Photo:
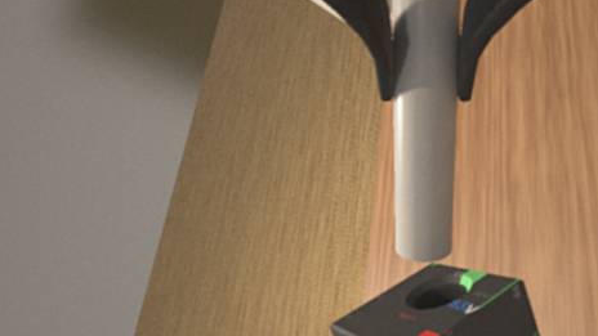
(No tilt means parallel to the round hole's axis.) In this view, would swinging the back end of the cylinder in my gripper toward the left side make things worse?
No
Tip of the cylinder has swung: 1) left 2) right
1
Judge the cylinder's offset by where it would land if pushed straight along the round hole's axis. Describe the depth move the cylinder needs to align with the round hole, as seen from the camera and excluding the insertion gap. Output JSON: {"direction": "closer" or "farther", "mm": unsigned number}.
{"direction": "closer", "mm": 2}
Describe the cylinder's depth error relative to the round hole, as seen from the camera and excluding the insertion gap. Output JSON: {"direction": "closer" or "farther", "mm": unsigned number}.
{"direction": "farther", "mm": 2}
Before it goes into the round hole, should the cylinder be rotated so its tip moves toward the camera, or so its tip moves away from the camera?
It should be rotated so its tip moves toward the camera.
